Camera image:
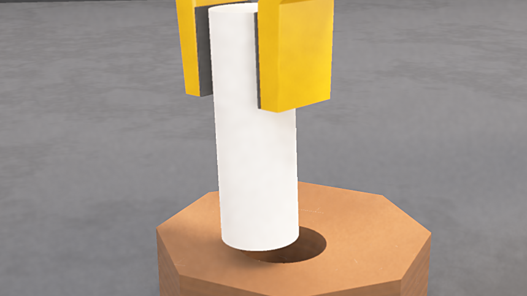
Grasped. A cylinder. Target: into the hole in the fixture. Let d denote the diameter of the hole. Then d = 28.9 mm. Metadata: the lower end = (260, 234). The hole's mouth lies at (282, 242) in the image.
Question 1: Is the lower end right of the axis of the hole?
no

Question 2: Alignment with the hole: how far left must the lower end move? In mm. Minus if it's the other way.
-7

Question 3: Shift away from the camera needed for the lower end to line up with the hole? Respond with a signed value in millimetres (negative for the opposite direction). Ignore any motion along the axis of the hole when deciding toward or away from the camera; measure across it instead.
6

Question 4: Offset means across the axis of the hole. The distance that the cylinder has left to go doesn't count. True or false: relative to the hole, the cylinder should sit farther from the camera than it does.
True

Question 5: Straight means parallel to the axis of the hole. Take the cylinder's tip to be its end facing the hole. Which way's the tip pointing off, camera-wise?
Toward the camera.

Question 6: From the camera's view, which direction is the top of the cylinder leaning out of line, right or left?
Left

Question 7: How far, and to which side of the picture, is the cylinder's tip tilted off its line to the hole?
2° to the right
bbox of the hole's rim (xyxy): [237, 224, 326, 263]
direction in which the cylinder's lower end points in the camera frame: [0.03, 0.95, 0.30]
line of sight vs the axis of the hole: 64 degrees
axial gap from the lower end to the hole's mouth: 6 mm
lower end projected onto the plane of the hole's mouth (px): (260, 251)
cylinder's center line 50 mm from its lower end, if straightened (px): (258, 78)
